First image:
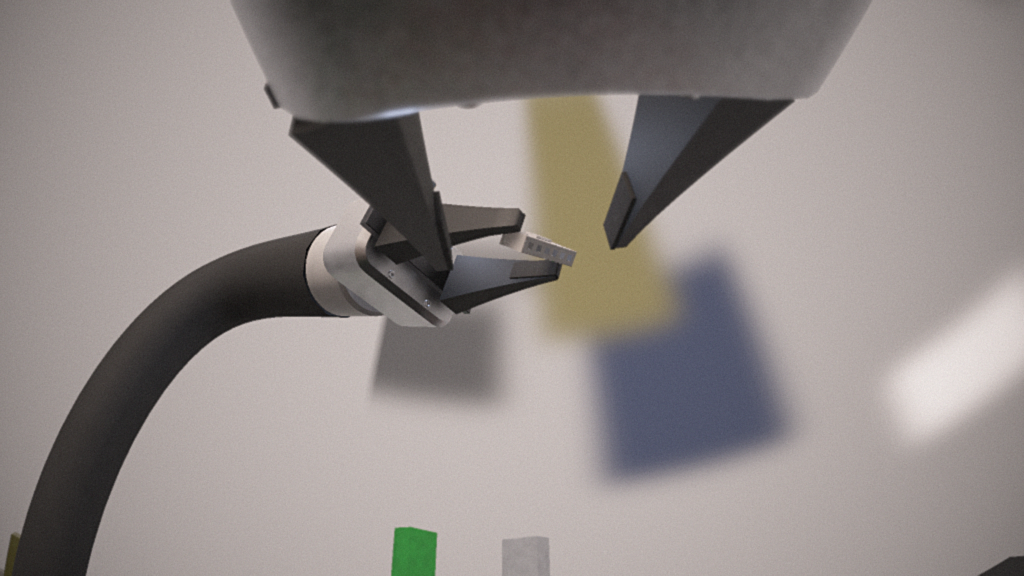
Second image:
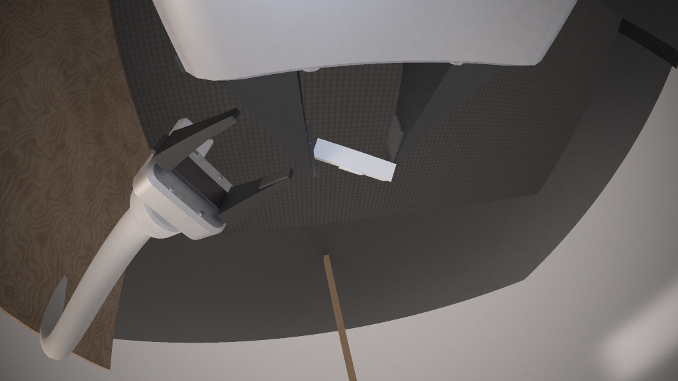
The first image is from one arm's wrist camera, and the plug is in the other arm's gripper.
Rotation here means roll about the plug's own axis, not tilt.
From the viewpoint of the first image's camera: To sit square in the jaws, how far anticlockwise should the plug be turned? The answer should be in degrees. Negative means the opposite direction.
-25

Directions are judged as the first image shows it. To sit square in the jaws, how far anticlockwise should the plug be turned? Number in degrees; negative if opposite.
-25

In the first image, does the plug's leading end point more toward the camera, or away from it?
toward

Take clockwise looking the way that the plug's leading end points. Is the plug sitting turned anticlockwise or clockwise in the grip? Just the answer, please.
clockwise
